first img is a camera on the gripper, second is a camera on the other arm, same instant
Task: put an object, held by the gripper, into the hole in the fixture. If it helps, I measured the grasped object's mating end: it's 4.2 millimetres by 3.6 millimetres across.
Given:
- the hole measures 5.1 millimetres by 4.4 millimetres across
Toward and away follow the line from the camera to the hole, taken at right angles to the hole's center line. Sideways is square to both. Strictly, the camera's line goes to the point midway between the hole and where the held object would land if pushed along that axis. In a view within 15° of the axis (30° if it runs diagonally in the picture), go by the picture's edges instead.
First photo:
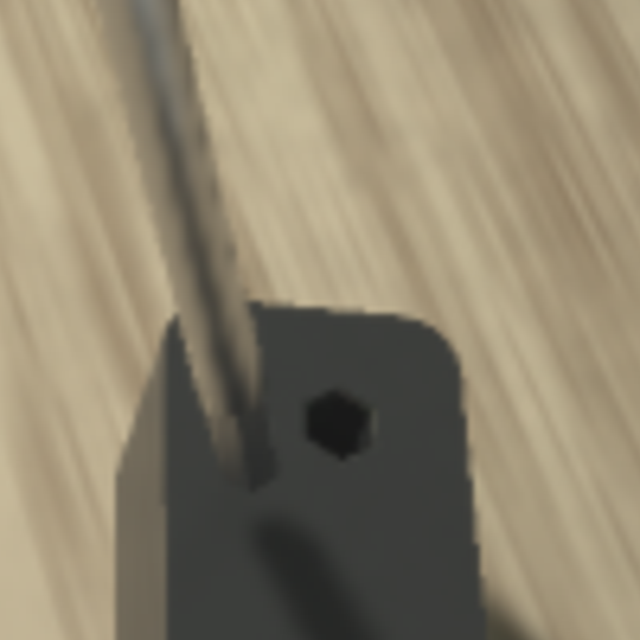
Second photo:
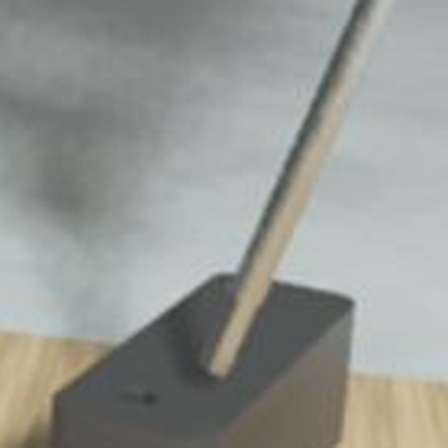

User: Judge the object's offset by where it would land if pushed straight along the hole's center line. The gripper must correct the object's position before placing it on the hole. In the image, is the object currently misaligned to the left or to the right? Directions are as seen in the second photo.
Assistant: To the right
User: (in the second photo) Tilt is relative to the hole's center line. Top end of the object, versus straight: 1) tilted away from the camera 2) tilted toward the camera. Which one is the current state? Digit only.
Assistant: 2
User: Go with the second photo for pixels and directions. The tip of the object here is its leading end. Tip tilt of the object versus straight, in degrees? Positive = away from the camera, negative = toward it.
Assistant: +6°
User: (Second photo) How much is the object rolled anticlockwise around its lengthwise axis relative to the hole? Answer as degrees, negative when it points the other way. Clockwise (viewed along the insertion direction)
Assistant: 3
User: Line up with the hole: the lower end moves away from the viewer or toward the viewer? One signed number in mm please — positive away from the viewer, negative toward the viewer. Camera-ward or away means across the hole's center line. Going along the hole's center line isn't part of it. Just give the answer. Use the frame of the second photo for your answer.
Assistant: -3.0
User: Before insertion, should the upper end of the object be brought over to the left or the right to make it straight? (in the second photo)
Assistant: left
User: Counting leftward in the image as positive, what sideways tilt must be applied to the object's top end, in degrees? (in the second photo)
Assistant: 17°
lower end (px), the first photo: [250, 465]
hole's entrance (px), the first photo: [341, 424]
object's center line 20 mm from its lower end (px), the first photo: [210, 301]
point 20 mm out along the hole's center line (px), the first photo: [417, 264]
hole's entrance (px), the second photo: [138, 396]
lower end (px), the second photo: [212, 367]
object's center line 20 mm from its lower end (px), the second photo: [277, 222]
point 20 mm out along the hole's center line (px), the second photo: [151, 231]
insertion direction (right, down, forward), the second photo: [-0.07, 0.99, 0.14]
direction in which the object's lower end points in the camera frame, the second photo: [-0.35, 0.90, 0.27]
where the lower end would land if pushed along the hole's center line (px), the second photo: [210, 395]
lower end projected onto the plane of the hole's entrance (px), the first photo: [240, 490]
